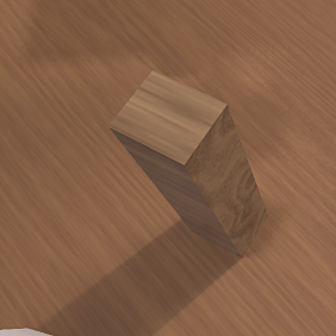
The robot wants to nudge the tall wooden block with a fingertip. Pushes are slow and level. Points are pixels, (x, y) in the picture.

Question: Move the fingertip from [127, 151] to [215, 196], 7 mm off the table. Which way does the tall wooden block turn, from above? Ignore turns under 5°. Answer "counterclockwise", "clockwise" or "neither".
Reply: clockwise
